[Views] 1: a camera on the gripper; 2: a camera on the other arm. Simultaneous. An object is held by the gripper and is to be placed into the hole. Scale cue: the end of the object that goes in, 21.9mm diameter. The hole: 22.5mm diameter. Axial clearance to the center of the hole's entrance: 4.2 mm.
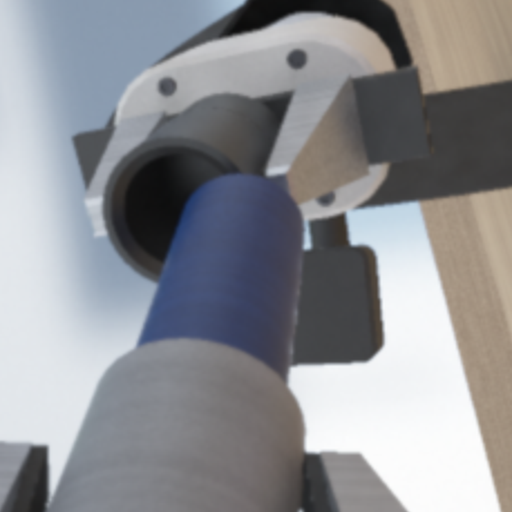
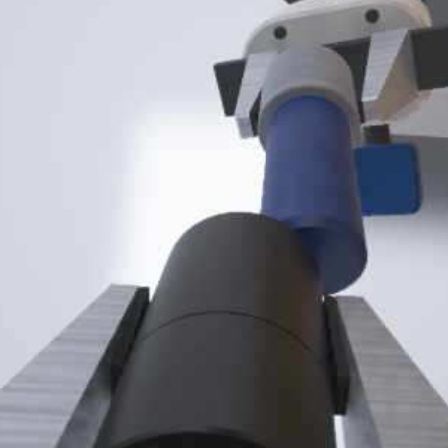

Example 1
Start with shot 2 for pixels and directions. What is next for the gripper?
Tilt the object's tail end 13° farther from the camera, pivoting on its tip. Move the object 13.1 mm left and 2.4 mm farther from the camera. Then slide it straight in.
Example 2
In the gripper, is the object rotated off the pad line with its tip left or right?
Right
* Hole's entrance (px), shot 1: [177, 214]
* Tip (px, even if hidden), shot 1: [244, 224]
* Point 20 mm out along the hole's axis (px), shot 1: [148, 250]
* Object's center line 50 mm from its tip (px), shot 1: [198, 418]
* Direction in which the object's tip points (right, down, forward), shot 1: [0.18, -0.50, 0.85]
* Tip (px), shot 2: [311, 263]
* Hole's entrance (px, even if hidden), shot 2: [242, 282]
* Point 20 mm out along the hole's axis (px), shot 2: [249, 233]
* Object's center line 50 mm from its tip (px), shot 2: [308, 133]
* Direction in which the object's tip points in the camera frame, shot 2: [-0.07, 0.52, -0.85]
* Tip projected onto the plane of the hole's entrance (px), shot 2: [312, 275]
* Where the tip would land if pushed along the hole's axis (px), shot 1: [248, 217]
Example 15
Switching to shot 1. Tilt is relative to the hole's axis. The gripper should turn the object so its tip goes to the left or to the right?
So the tip goes to the right.
